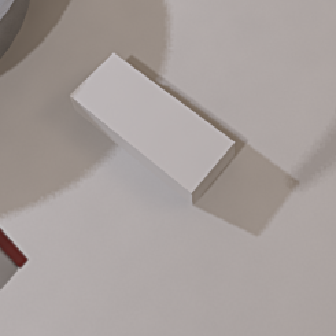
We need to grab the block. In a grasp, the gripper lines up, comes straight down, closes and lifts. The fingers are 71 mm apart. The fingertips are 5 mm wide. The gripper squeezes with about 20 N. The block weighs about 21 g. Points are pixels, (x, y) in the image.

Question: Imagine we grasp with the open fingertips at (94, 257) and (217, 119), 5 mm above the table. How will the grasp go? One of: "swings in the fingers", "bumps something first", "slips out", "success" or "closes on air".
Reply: success
